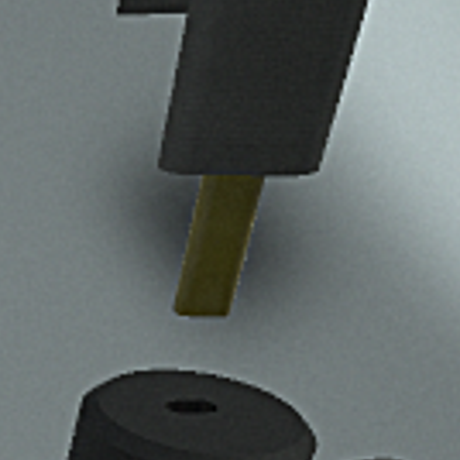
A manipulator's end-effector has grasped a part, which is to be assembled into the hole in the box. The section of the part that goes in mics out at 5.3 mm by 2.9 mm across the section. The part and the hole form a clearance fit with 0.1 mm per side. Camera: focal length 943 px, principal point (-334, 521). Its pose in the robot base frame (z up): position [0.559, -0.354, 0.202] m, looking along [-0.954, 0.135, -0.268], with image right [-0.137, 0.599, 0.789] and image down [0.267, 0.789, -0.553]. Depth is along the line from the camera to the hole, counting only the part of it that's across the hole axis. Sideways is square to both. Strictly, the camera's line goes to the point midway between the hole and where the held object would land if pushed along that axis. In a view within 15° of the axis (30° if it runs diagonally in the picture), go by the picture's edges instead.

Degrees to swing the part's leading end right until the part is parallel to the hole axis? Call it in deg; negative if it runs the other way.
-3

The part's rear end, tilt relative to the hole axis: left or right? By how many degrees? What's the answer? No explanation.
left, 3 degrees
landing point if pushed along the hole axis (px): (171, 408)
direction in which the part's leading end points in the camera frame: [0.10, 0.81, 0.58]
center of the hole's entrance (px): (191, 406)
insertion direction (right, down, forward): [0.03, 0.83, 0.56]

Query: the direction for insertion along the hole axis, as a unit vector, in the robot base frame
[-0.32, 0.75, -0.58]

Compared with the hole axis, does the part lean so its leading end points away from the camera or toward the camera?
away

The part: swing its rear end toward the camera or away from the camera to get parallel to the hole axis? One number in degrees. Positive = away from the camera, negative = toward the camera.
3

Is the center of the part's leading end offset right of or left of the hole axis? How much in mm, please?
left, 1.8 mm
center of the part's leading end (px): (200, 311)
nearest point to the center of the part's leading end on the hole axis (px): (221, 310)
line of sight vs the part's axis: 67 degrees
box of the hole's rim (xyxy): [165, 399, 218, 413]

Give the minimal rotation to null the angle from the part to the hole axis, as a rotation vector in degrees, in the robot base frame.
[-4, -2, -1]

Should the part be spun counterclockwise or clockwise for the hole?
Counterclockwise

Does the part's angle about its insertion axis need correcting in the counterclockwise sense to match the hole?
Yes.
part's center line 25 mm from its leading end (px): (265, 43)
